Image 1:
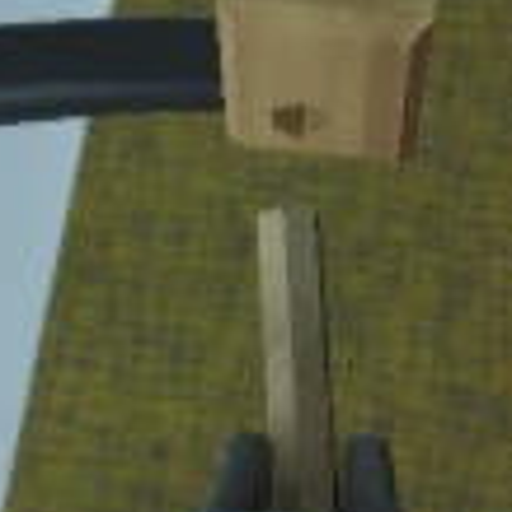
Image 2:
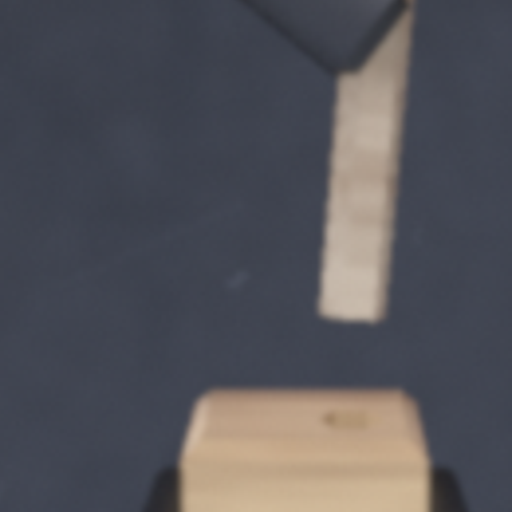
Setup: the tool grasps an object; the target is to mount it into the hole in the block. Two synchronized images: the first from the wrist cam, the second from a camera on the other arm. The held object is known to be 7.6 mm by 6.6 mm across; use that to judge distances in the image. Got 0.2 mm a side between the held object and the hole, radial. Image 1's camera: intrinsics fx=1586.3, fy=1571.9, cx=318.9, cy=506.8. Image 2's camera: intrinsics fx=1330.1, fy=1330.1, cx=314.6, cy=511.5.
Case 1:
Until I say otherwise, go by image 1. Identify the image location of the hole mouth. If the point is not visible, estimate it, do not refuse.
(301, 122)
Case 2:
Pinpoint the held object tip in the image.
(288, 218)
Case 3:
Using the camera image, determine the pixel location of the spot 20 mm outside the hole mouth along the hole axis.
(280, 276)
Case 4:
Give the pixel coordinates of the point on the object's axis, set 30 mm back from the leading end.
(304, 472)
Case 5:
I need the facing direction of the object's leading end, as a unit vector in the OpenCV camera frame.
[-0.06, -0.97, 0.22]
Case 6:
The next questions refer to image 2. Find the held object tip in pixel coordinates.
(352, 316)
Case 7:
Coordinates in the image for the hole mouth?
(351, 419)
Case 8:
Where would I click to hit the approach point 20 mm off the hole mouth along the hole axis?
(352, 253)
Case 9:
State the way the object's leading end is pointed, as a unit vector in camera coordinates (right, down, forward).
[-0.08, 0.98, 0.20]
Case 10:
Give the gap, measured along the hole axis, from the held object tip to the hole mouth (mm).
12.6 mm
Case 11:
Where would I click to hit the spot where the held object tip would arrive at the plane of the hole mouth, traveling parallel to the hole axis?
(351, 419)
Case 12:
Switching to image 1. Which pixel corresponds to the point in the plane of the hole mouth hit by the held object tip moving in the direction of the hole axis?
(301, 122)
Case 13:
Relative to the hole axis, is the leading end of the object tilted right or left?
Left
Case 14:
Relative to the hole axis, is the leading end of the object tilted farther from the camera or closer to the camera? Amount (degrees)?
Closer, 4°
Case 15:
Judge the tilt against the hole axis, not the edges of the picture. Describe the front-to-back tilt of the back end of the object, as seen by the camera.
Leaning away from the camera
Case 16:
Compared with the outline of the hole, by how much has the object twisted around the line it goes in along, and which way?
Anticlockwise, 10°.
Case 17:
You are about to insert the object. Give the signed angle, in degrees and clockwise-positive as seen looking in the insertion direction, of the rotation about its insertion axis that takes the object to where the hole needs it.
+10°
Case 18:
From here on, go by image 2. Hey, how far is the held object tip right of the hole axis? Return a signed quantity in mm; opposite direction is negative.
0.0
